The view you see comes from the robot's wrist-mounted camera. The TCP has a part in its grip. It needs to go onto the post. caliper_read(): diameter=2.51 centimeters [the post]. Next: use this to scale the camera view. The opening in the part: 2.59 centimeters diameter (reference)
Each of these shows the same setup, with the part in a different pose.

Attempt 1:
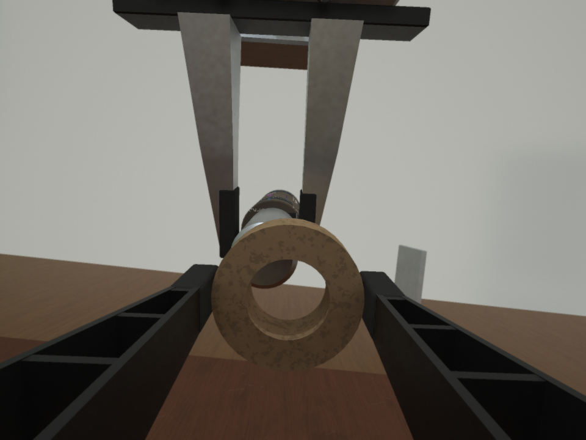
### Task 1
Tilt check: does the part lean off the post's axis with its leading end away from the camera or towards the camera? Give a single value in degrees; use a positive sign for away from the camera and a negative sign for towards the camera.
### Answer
0.0
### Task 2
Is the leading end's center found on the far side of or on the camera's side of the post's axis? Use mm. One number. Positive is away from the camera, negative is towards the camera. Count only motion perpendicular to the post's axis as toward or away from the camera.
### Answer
6
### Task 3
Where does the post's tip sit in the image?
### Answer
(263,257)
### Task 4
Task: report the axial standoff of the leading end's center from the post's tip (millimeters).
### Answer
6

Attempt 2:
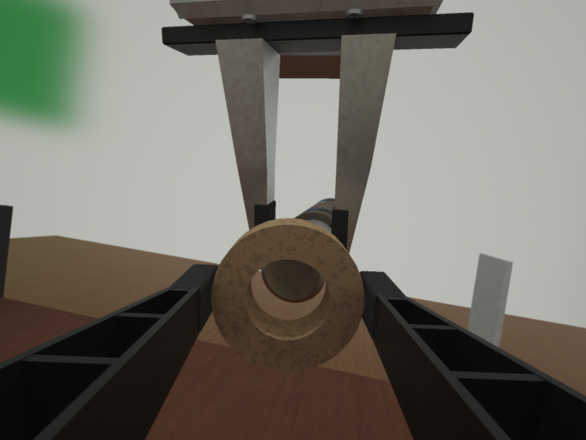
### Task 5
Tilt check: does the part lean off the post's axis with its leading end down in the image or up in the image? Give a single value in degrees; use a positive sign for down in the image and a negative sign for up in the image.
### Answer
-0.2
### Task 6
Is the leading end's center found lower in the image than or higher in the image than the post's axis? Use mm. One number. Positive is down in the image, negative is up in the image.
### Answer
2
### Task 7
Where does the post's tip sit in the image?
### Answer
(291,272)
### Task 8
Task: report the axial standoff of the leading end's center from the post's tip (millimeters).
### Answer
7

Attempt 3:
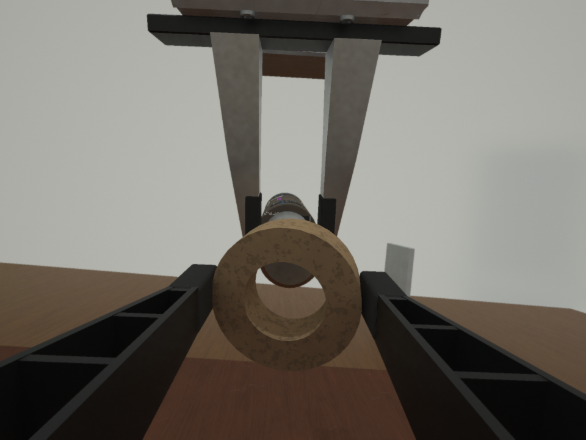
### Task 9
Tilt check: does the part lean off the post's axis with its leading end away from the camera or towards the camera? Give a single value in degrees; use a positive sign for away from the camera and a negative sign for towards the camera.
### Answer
-2.1
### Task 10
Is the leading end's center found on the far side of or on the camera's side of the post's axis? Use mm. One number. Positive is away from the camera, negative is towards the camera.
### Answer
5
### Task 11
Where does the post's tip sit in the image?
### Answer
(290,258)
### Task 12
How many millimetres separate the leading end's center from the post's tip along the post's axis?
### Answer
Unclear when looking along the axis: probably 10 to 25 mm. A look from the side would settle it.

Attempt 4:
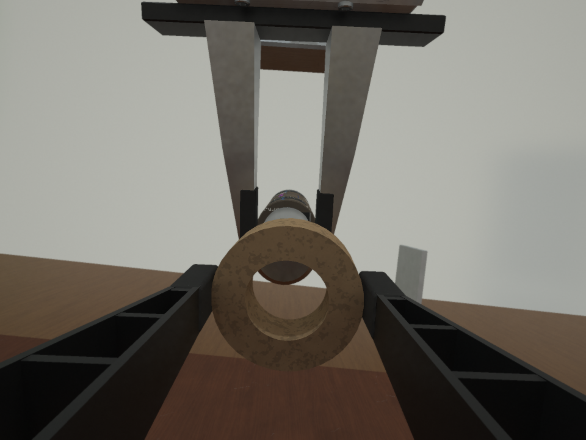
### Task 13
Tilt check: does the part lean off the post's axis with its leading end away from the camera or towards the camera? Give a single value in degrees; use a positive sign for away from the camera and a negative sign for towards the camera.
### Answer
-1.6
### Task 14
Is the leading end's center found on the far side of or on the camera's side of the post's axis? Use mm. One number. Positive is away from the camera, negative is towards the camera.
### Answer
8
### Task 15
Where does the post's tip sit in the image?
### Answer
(284,254)
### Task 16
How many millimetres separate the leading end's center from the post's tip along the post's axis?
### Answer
Unclear when looking along the axis: probably 7 to 21 mm. A look from the side would settle it.

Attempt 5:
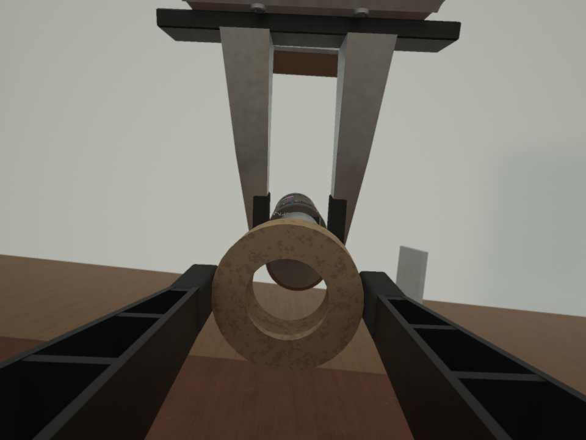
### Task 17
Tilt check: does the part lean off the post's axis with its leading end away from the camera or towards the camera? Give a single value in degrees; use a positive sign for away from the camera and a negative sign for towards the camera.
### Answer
0.5
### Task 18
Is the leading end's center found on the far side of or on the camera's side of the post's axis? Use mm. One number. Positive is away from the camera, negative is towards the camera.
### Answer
6
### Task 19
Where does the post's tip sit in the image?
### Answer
(298,260)
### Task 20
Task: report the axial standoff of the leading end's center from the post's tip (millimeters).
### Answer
11

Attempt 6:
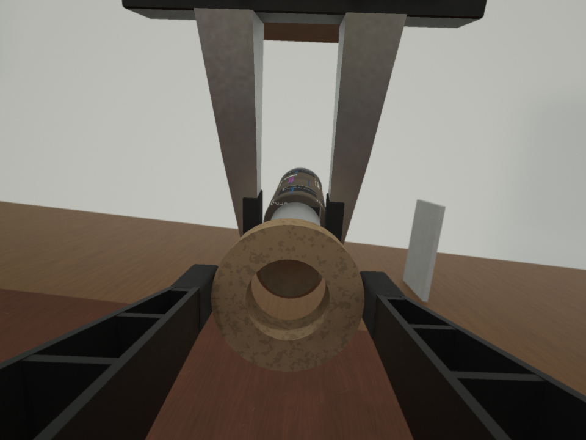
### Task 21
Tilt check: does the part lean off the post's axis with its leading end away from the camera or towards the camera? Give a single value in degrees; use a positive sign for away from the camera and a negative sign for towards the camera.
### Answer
8.5
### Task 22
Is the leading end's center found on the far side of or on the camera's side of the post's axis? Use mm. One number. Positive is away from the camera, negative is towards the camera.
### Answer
4
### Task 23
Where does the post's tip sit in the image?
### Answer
(289,269)
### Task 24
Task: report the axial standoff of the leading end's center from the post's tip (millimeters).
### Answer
4

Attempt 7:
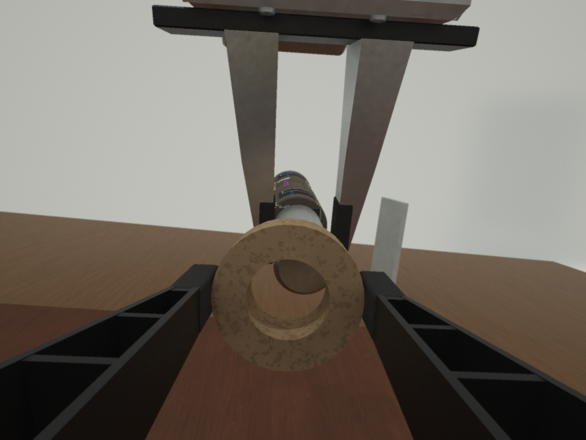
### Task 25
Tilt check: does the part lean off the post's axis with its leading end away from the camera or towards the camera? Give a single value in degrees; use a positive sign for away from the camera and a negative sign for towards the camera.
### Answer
8.7
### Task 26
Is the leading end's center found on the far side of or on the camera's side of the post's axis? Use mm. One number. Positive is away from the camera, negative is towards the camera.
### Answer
-1
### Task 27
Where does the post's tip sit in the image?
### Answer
(305,268)
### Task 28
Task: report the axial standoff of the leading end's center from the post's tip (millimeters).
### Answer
14

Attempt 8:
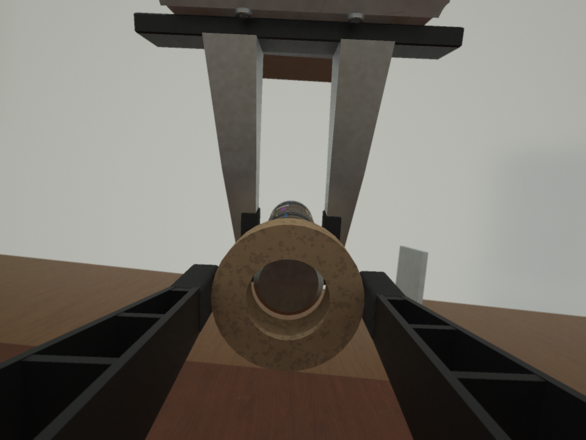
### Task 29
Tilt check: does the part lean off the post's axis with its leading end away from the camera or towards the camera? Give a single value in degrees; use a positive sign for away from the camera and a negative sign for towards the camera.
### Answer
0.0
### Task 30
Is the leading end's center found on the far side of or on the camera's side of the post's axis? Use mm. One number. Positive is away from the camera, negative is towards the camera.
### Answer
0
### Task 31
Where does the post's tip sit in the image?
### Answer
(288,283)
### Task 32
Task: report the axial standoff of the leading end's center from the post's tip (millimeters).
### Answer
1
